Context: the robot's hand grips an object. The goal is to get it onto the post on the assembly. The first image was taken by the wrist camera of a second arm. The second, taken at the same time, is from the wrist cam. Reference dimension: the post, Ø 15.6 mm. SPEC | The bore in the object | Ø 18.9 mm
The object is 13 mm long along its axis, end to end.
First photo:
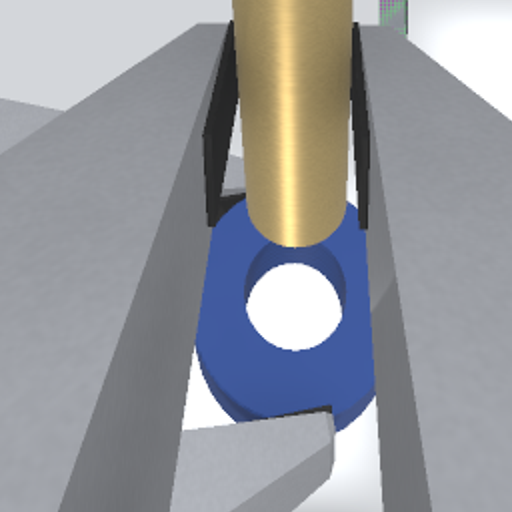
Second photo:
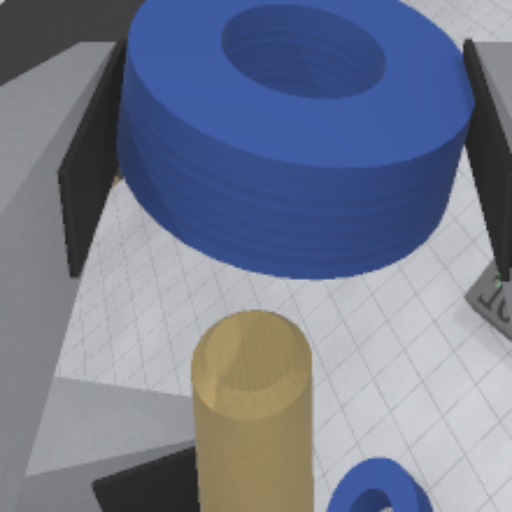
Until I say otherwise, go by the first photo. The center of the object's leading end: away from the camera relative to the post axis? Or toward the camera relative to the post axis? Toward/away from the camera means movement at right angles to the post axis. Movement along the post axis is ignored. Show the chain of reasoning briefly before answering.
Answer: The first photo: leading end at (295, 289), post at (296, 206)
The second photo: leading end at (285, 144), post at (251, 348)
Let g be the gap along the axis, d the offset away from the first photo's camera, and s the offset to the right in the first photo
s ≈ -0.6 mm
In the first photo it looks 13.5 mm out along the axis: 0.57 g - 0.82 d = 13.5
In the second photo it looks 4.9 mm across the axis (right is positive): 1.0 d - 0.03 s = 4.9
Solving: g = 30.7 mm, d = 4.9 mm
Final answer: Away
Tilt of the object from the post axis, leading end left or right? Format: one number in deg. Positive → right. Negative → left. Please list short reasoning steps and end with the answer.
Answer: Leading end at (295, 289)
10 mm back along its center line: (294, 309)
If it were straight, that would be at (296, 319)
The difference has a component of 1.7 px left
At about 5.2 px/mm, that's 1.7 / 5.2 = 0.3 mm
Its back end leans asin(0.3 / 10) = 2° that way, so its leading end points right
Final answer: +2
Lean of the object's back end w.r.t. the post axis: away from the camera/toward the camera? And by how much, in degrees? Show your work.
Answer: Leading end at (295, 289)
10 mm back along its center line: (294, 309)
If it were straight, that would be at (296, 319)
The difference has a component of 9.7 px away from the camera
At about 5.54 px/mm, that's 9.7 / 5.54 = 1.8 mm
Its back end leans asin(1.8 / 10) = 10° that way, so its leading end points toward the camera
Final answer: Away, 10°
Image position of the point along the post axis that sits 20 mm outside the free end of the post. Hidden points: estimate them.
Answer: (298, 281)
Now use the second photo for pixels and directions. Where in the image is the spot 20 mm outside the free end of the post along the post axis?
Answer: (246, 220)
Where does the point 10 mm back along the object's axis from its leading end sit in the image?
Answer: (299, 71)
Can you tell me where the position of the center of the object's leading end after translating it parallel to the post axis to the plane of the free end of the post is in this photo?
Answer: (289, 348)
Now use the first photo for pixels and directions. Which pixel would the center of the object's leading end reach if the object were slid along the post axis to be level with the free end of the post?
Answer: (292, 179)
